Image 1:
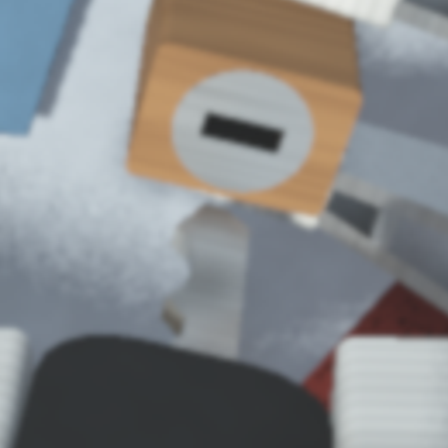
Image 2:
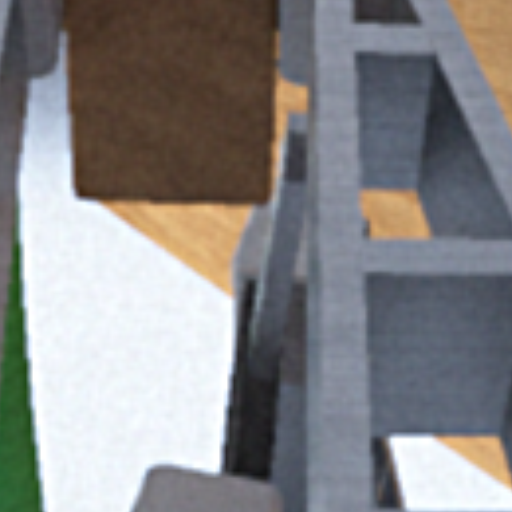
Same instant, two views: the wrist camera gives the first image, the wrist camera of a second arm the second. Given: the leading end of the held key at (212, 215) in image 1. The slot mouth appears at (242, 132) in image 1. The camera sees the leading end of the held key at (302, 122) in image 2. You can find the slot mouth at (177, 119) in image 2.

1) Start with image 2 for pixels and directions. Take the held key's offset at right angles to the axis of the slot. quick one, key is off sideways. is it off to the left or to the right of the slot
to the right
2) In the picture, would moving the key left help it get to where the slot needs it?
Yes
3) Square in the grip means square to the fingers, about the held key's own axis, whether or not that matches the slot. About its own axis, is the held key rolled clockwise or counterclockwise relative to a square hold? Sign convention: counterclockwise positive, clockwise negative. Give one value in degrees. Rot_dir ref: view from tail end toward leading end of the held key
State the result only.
-13
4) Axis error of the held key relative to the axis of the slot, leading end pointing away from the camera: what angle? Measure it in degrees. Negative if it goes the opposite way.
-4
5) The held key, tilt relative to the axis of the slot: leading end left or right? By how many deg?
Right, 5 deg
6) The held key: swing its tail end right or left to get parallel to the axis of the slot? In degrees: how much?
Right, 5 deg
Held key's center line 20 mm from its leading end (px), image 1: (196, 324)
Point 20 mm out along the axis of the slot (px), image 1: (239, 255)
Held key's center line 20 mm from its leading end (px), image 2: (271, 296)
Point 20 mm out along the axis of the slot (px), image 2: (178, 306)
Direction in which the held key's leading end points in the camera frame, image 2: [0.11, -0.79, -0.60]
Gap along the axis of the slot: 0 mm
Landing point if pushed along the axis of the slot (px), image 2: (302, 119)
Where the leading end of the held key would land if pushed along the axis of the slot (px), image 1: (212, 213)
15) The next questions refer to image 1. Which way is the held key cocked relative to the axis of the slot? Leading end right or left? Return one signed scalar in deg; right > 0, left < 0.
2
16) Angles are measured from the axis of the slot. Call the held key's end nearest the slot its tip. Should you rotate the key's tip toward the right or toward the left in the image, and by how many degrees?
Toward the left, 2°
